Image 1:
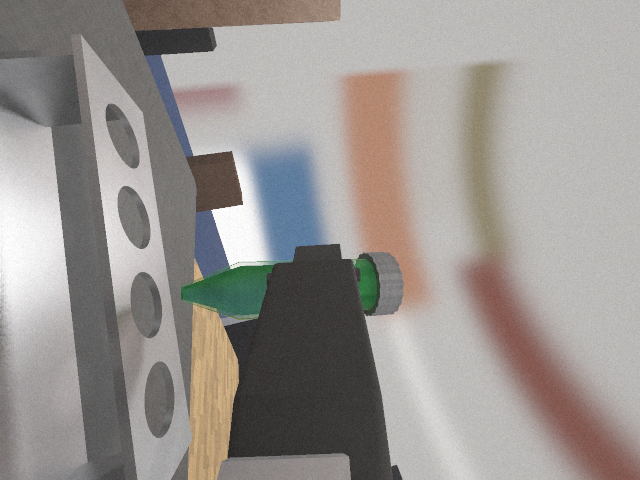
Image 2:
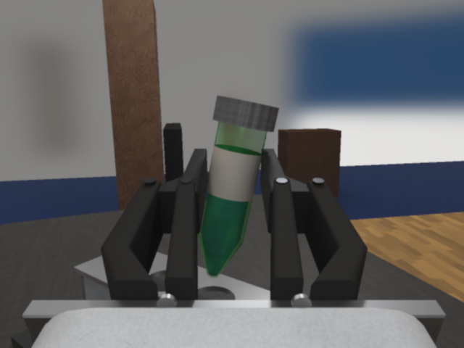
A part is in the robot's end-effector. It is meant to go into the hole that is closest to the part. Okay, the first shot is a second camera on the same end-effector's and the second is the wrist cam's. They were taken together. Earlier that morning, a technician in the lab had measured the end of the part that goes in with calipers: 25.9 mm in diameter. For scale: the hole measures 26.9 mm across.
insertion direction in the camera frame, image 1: [-0.97, 0.19, -0.18]
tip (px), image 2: (212, 274)
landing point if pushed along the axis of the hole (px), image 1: (151, 299)
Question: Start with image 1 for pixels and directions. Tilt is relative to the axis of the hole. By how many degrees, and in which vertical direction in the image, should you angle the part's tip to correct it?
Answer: 10° down
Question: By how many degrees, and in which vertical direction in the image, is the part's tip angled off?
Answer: 10° up
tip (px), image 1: (182, 293)
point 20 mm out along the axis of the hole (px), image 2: (210, 265)
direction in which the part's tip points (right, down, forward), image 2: [-0.20, 0.96, 0.18]
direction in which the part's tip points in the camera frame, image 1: [-0.96, 0.00, -0.28]
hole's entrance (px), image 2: (211, 298)
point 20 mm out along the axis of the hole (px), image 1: (199, 293)
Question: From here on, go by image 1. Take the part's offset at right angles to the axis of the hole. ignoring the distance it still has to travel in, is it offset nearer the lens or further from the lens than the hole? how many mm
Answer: further from the lens, 3.6 mm
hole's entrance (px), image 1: (147, 304)
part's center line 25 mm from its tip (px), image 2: (221, 233)
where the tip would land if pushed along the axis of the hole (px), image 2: (213, 294)
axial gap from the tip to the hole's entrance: 12.4 mm
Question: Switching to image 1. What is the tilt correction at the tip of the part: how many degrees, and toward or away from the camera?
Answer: 7° away from the camera
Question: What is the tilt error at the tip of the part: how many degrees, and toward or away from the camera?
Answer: 7° toward the camera
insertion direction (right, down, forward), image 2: [0.01, 0.98, 0.19]
